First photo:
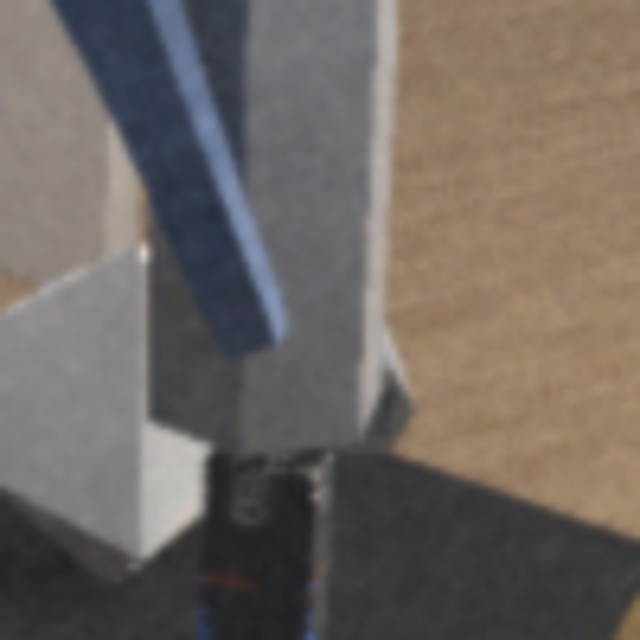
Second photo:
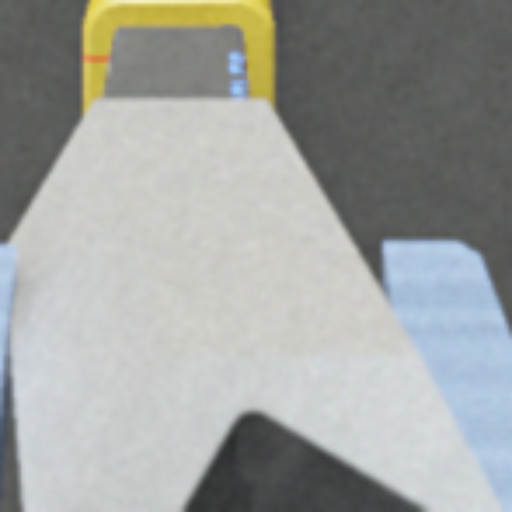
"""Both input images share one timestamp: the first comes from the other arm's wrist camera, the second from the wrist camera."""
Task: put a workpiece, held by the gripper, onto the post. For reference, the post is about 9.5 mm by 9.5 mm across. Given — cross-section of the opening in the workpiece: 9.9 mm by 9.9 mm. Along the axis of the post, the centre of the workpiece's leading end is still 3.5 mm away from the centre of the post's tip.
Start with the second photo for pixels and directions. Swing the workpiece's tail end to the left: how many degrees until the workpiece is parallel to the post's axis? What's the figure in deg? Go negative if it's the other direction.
6
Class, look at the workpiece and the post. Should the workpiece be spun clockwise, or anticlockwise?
anticlockwise
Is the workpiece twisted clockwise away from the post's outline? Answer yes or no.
Yes
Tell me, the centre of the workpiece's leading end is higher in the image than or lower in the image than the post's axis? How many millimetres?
lower, 0.4 mm
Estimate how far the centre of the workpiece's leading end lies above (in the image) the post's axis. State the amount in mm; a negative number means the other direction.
-0.4
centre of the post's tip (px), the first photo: (268,450)
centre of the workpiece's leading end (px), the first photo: (265,409)
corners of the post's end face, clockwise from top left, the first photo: (221,426), (335,436), (318,476), (199,465)
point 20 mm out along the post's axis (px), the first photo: (278,207)
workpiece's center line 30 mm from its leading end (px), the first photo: (274,40)
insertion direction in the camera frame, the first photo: [-0.02, 0.91, 0.41]
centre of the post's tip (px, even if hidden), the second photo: (173,226)
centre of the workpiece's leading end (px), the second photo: (176,250)
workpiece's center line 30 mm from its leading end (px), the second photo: (235,428)
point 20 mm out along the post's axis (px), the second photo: (168,330)
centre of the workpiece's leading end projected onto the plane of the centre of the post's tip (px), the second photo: (176,233)
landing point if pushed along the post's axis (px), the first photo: (263,451)
